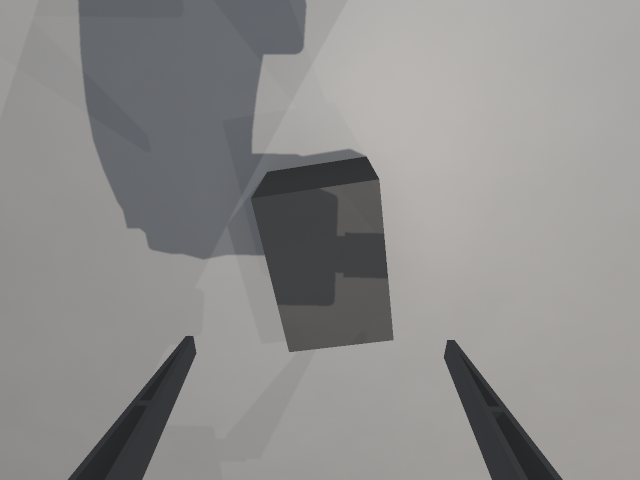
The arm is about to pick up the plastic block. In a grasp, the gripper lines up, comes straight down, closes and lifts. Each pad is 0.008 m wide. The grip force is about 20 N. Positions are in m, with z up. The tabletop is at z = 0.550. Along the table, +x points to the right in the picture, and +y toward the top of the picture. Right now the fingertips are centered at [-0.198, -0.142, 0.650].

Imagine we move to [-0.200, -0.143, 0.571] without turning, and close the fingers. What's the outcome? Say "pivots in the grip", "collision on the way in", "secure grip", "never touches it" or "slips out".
secure grip

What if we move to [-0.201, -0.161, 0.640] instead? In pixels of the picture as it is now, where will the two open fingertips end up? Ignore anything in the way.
[204, 364] and [425, 367]

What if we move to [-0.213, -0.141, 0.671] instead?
[121, 390] and [419, 395]

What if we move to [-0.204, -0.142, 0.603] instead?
[216, 277] and [403, 280]

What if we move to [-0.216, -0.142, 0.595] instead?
[195, 269] and [374, 272]
